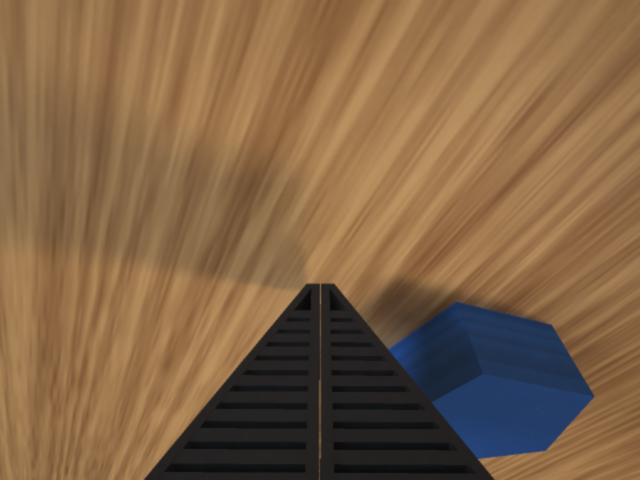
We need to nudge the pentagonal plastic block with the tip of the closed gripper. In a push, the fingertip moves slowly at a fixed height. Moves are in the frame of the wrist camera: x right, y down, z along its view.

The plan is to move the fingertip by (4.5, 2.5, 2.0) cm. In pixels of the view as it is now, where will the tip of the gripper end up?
(450, 366)

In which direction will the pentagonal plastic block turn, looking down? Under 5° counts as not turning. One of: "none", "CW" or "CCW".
none

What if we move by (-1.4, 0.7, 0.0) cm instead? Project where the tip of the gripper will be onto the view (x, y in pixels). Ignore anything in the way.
(273, 328)

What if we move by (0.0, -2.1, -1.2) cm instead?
(320, 231)

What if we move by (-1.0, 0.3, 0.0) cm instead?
(287, 314)
